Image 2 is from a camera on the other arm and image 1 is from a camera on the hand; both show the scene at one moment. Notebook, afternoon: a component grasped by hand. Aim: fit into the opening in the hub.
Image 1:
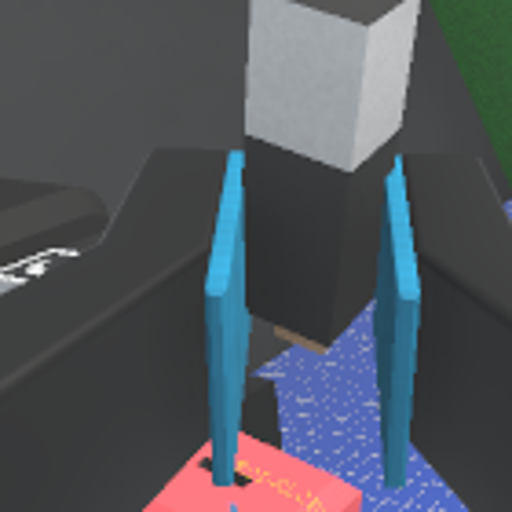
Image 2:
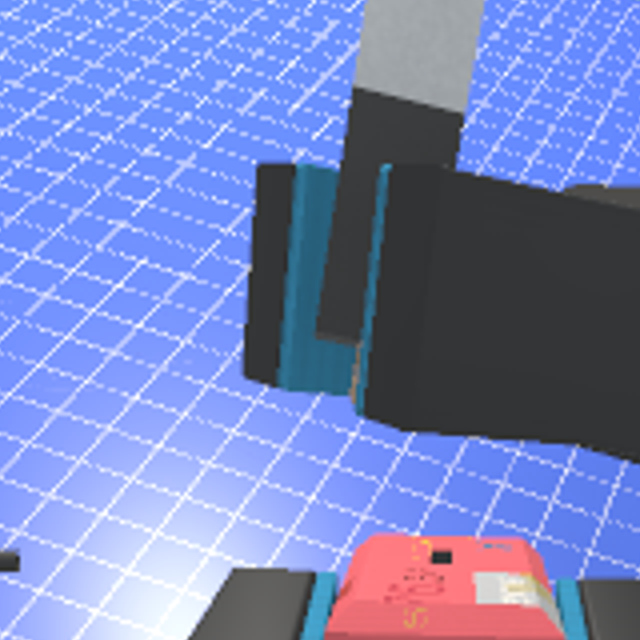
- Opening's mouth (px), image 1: (224, 472)
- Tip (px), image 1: (301, 341)
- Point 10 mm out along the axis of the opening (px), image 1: (227, 397)
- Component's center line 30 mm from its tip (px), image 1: (326, 103)
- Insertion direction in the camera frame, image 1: [-0.08, 0.89, 0.44]
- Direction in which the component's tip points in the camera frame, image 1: [-0.09, 0.78, 0.61]
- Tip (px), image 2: (357, 403)
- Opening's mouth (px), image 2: (441, 556)
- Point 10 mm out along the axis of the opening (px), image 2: (444, 457)
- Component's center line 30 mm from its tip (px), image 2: (410, 82)
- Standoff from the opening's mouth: 0.0147 m
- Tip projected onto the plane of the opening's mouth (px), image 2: (358, 547)
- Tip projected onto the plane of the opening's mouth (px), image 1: (293, 449)
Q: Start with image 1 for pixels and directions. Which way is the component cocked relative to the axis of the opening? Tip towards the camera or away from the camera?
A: Away
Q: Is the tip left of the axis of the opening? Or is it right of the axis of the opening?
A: Right
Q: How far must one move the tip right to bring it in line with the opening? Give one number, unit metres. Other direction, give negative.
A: -0.0078
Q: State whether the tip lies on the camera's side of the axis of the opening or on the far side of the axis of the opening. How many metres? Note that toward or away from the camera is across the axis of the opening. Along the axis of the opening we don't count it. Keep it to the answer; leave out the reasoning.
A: Far side, 0.0053 m
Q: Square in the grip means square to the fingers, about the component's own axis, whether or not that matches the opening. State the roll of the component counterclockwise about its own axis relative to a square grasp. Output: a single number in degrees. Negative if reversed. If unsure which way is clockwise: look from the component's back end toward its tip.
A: -29
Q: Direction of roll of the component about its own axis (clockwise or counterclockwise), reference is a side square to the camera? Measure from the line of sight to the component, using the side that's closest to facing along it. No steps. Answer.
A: Clockwise
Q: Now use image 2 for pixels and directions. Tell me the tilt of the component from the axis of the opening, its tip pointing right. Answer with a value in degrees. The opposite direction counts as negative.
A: -9
